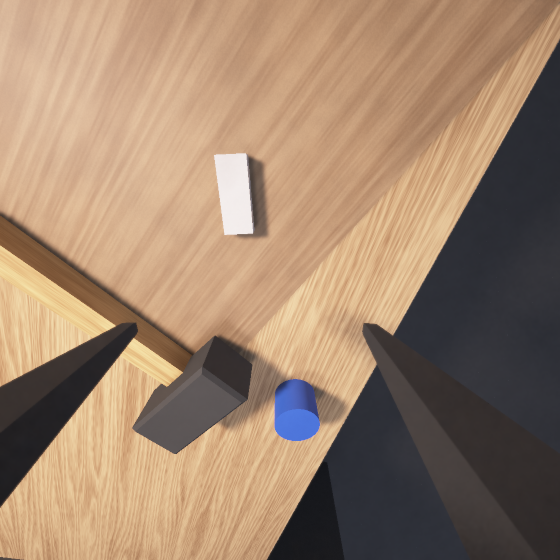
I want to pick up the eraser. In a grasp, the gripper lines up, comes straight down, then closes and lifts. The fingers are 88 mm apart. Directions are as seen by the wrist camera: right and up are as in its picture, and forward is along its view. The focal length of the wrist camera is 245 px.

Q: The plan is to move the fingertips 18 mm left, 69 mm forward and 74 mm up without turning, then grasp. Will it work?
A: Yes

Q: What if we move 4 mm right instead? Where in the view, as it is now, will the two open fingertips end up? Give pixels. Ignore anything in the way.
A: (146, 326) and (371, 327)

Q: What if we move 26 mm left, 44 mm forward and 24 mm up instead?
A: (136, 269) and (291, 270)

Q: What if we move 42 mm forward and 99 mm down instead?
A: (180, 488) and (337, 487)
